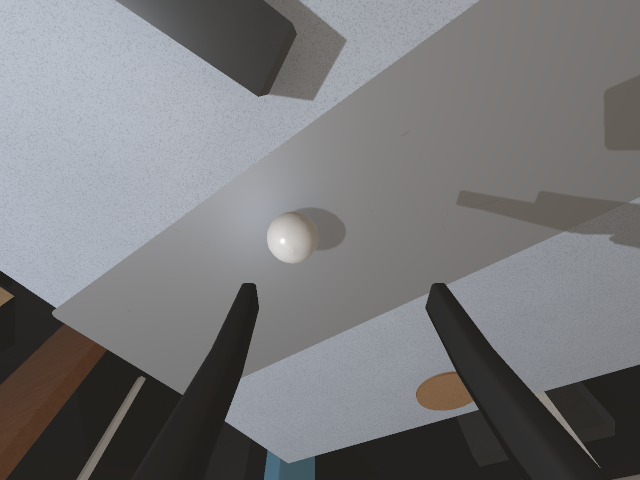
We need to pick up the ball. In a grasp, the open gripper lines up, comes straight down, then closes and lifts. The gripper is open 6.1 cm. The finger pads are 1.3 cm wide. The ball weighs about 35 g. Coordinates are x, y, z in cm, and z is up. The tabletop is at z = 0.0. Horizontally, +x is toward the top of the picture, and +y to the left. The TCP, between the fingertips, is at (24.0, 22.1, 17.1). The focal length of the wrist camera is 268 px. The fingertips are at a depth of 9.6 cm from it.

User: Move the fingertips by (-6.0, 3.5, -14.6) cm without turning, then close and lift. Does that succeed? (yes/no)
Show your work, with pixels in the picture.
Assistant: Open fingertips: (257, 238) and (322, 238)
Their height above the table: 2.5 cm
Way in: clear.
The fingers overlap it by 2.4 cm from their tips.
Width at the pads: 4.8 cm
Once gripped, the pads press on it head-on.
Weight: about 35 g
Center of mass: (292, 237), 0.1 cm horizontally from the middle of where it's gripped
The pads can hold that.
Answer: yes
